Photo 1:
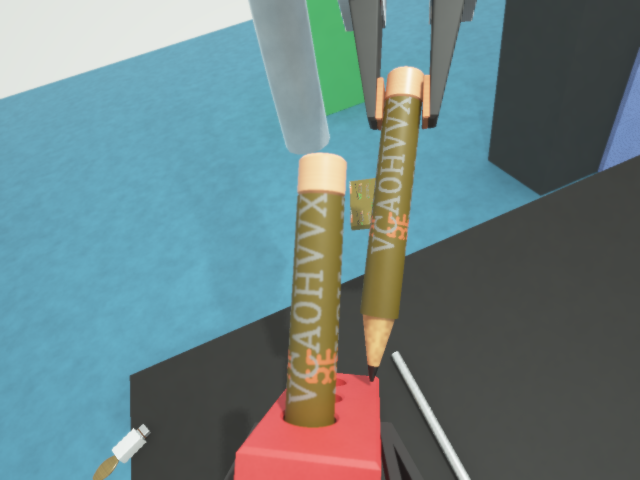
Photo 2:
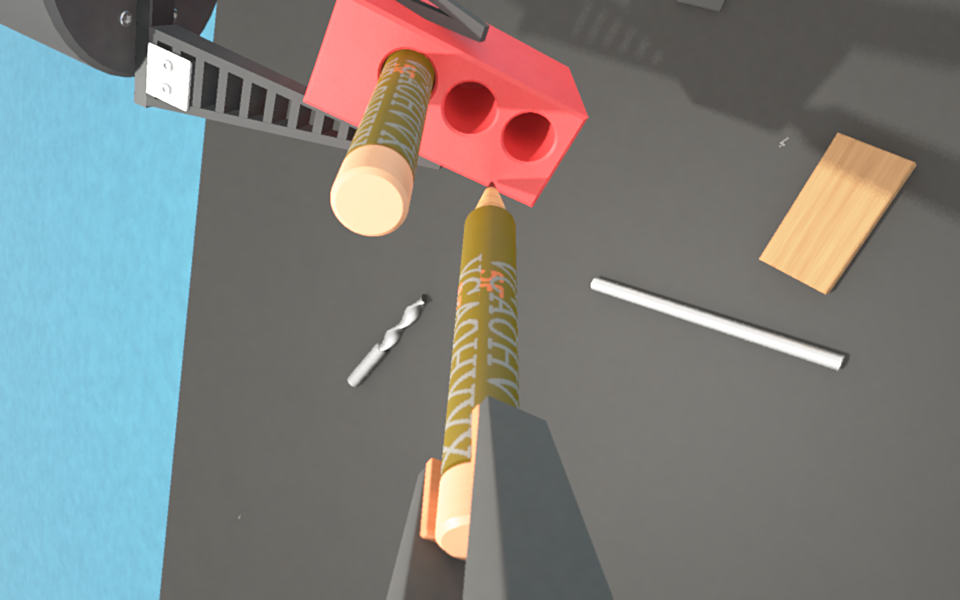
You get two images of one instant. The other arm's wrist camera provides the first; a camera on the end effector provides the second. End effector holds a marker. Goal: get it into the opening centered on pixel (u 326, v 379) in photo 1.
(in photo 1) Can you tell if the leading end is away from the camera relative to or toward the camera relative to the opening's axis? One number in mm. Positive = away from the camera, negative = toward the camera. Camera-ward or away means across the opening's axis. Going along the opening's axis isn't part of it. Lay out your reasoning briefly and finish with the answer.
Photo 1: leading end at [371, 381], opening at [326, 379]
Photo 2: leading end at [491, 183], opening at [529, 138]
Let g be the gap along the axis, d the offset away from photo 1's camera, and s the offset to the right in photo 1
s ≈ 16.7 mm
In photo 1 it looks 0.4 mm out along the axis: 0.97 g + 0.26 d - 0.01 s = 0.4
In photo 2 it looks -13.4 mm across the axis (right is positive): 0.82 d - 0.58 s = -13.4
Solving: g = 1.8 mm, d = -4.5 mm
Answer: -4.5

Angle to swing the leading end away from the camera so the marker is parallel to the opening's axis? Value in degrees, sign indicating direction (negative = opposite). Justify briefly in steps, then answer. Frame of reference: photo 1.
If it were straight, the marker would be seen about 75° from end-on
It's seen about 75° from end-on
Its tail end leans 75 - 75 = 0°
Answer: 0

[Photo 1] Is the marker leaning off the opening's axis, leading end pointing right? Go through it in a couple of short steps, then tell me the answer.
Leading end at [371, 381]
50 mm back along its center line: [386, 246]
If it were straight, that would be at [376, 245]
The difference has a component of 9.8 px right
At about 2.69 px/mm, that's 9.8 / 2.69 = 3.6 mm
Its tail end leans asin(3.6 / 50) = 4° that way, so its leading end points left
Answer: No

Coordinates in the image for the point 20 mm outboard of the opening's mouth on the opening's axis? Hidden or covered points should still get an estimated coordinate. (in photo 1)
[329, 326]

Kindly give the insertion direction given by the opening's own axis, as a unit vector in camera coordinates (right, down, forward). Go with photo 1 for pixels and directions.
[-0.05, 1.00, -0.07]

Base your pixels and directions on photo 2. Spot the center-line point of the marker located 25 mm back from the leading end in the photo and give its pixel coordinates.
[490, 228]

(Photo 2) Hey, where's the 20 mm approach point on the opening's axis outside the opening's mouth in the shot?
[533, 167]

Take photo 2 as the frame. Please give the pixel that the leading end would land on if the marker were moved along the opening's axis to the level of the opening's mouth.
[491, 180]

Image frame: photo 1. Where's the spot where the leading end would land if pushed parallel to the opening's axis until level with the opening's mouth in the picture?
[371, 386]

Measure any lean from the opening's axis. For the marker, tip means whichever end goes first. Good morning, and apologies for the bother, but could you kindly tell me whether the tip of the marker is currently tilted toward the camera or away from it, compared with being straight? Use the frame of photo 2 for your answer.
Toward

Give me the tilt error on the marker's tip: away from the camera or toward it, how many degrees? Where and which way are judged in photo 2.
Toward the camera, 3°

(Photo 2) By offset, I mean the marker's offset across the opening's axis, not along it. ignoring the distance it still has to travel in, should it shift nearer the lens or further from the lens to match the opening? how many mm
nearer the lens, 12.1 mm
